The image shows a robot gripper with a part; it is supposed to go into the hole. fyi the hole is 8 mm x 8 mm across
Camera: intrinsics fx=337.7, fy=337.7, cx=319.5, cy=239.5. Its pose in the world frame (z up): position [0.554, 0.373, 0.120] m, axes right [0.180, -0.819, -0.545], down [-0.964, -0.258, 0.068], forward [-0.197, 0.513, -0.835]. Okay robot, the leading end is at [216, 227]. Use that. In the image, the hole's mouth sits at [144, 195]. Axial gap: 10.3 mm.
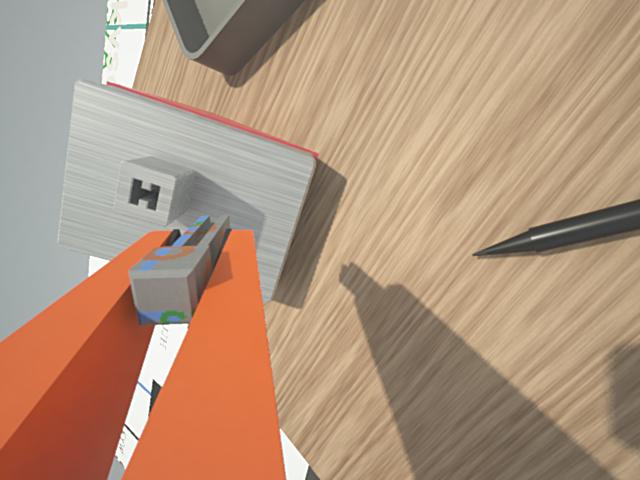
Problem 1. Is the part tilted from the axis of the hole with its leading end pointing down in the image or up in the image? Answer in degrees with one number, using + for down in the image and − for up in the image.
-1

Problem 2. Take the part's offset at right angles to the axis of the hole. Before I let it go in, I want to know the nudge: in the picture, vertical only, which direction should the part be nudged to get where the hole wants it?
Up

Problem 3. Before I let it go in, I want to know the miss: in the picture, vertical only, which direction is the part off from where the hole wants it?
Down

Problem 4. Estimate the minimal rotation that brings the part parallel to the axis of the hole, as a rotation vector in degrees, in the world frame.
[-2, 1, 0]

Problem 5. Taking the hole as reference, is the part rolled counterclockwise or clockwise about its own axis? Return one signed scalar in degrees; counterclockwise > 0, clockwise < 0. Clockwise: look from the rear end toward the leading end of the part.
19

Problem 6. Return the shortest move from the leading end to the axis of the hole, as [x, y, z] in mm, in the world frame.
[3.1, 19.2, 15.3]

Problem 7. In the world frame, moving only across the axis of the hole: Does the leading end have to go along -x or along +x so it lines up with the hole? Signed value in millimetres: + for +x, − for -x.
3.1

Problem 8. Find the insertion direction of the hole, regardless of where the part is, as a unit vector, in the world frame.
[0.11, 0.61, -0.79]
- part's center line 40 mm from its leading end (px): [168, 294]
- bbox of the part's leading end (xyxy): [202, 214, 231, 240]
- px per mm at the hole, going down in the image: 3.3
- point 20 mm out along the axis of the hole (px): [108, 210]
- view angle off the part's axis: 21°
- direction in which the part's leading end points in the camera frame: [-0.08, -0.33, 0.94]
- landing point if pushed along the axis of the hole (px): [224, 218]
